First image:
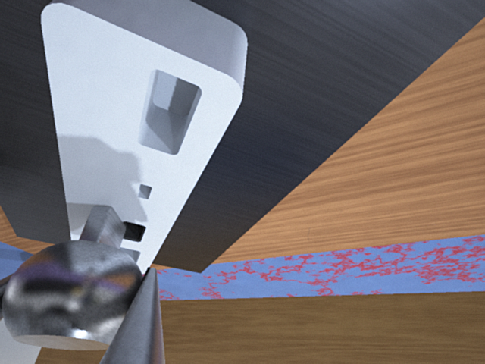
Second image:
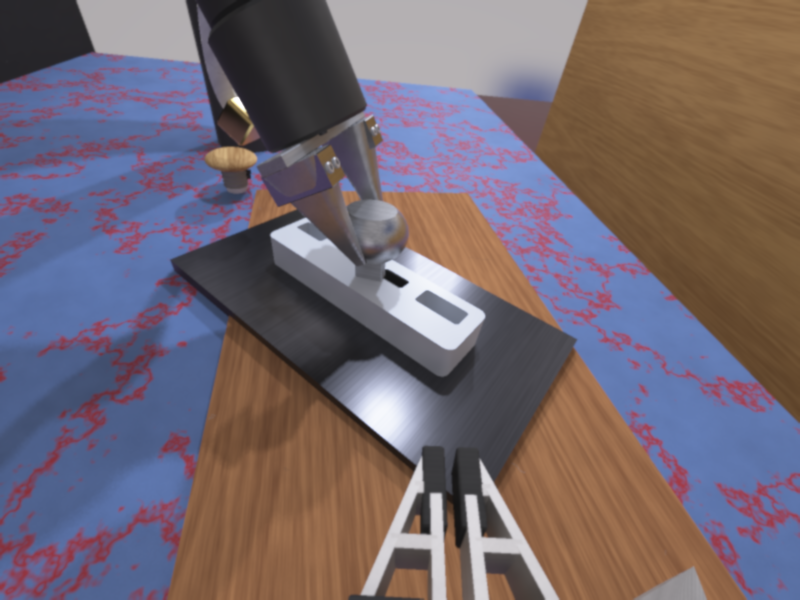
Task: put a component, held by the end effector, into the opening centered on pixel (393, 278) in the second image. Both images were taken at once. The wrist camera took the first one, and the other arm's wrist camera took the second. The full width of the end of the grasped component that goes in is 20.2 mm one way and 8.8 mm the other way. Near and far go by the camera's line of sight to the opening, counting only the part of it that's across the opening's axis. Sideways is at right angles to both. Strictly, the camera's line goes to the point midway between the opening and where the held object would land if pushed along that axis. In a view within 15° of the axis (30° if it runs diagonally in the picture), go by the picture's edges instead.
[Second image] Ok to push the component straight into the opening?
No. Tilt the component's rear end 3° to the near side, pivoting on its tip. Twist it 25° clockwise, as seen from its rear end. Move the component 17.1 mm right and 0.9 mm to the far side. Then slide it straight in.
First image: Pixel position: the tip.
[110, 217]
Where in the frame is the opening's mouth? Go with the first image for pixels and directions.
[132, 232]
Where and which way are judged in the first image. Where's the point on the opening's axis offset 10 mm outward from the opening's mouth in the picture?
[126, 251]
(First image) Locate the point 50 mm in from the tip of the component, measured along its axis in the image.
[66, 340]
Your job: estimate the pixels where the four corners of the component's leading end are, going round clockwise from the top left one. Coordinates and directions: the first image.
[92, 205], [111, 206], [126, 227], [109, 227]
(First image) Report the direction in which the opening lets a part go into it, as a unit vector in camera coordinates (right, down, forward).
[0.06, -0.80, 0.59]
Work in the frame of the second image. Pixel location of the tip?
[369, 275]
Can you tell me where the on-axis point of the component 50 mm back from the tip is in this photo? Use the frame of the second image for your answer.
[372, 211]
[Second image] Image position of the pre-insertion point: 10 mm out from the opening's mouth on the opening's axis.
[394, 267]
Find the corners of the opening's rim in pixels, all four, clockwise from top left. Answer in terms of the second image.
[378, 274], [386, 269], [408, 281], [400, 287]
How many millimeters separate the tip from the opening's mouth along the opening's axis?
0.7 mm
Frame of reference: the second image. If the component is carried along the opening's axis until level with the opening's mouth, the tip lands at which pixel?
[369, 276]
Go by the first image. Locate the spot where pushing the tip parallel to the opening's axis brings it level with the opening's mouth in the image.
[111, 216]
